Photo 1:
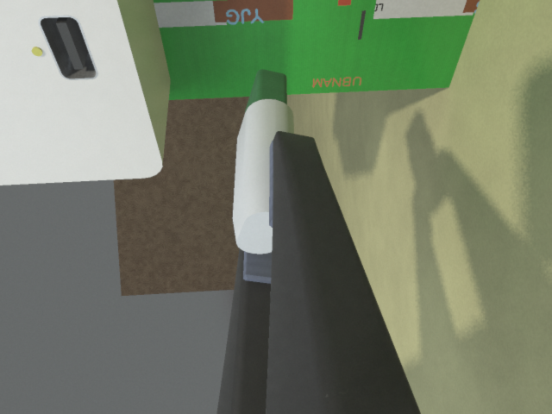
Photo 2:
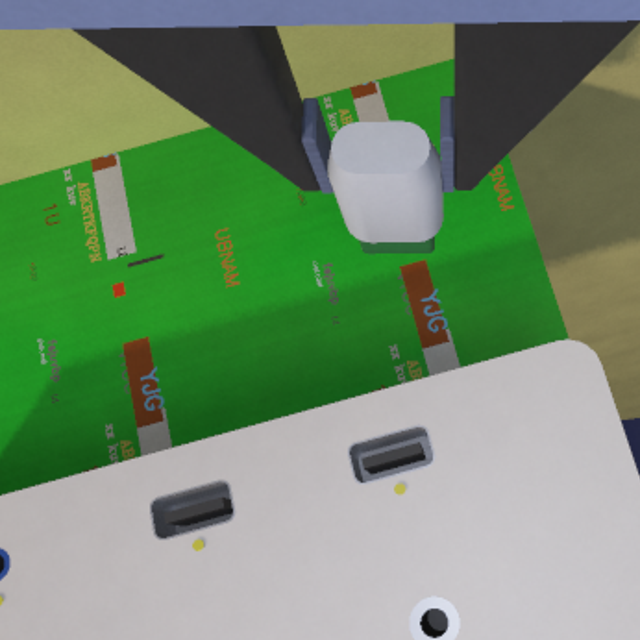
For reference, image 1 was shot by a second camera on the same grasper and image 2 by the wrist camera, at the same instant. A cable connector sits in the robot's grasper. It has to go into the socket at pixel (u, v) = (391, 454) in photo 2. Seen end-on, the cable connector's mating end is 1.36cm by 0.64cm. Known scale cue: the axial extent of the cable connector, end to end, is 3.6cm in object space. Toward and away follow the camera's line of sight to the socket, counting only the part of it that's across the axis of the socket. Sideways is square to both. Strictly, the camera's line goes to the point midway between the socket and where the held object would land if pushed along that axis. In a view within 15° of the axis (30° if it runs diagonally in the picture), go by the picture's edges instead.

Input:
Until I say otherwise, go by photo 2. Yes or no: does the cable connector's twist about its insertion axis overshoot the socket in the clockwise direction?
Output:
Yes
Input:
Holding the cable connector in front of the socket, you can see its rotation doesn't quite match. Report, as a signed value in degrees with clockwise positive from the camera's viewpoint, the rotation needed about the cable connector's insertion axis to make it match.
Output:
-16 degrees
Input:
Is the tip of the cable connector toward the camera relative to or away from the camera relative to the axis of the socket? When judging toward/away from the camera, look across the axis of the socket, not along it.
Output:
Away
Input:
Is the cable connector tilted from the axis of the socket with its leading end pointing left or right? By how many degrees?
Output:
1 deg left
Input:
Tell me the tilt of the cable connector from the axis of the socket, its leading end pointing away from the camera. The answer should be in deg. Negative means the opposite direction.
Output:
+4
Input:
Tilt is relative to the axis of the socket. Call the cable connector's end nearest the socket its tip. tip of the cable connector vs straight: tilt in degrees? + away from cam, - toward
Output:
+4°
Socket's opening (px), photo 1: (69, 49)
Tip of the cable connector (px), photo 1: (265, 94)
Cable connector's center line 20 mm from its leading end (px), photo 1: (263, 165)
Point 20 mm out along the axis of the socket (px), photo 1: (49, 119)
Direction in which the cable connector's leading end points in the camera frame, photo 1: [0.00, -0.82, 0.57]
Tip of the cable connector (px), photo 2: (398, 237)
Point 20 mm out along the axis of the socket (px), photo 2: (376, 435)
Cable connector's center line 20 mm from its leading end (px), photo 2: (389, 193)
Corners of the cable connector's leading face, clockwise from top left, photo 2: (362, 222), (434, 221), (434, 254), (361, 254)
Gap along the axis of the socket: 3 mm
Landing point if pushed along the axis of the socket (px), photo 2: (399, 243)
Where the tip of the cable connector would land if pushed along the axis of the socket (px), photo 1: (264, 86)
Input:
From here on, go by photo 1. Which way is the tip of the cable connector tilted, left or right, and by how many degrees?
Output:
Right, 3 degrees
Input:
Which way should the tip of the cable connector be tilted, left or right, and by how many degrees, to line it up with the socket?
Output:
Left, 3 degrees
